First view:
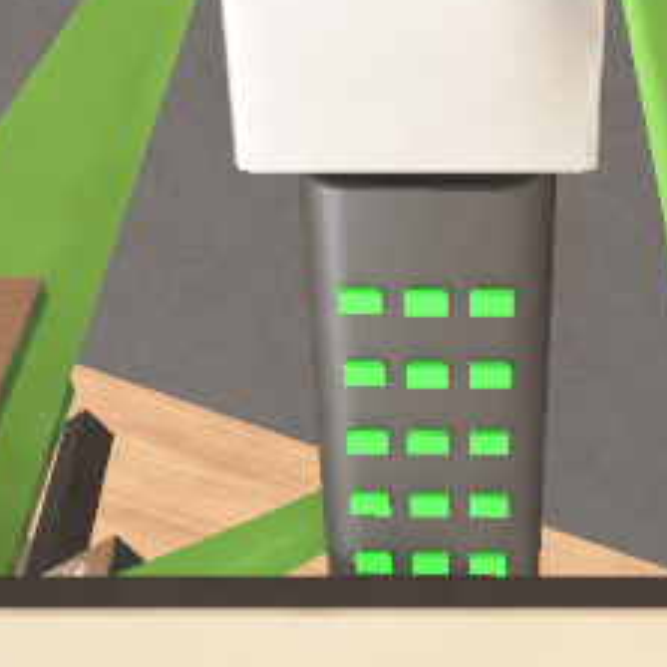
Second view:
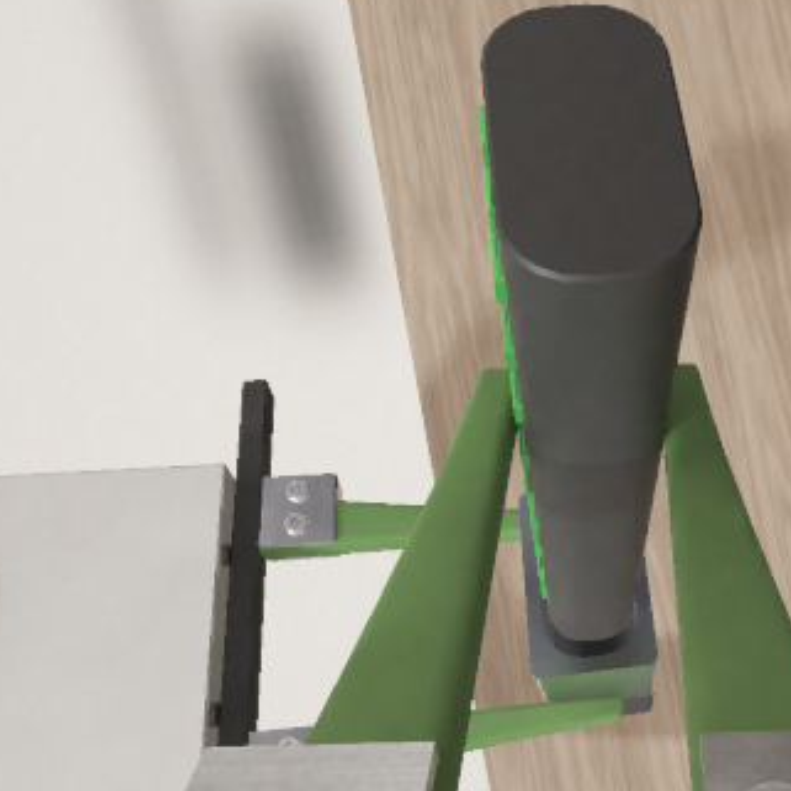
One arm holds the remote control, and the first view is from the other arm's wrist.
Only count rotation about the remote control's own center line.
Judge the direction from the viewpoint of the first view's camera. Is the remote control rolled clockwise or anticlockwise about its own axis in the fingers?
clockwise
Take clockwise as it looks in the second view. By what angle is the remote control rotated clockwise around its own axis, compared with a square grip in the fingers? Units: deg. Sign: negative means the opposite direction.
-6
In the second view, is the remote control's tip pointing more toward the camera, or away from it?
away
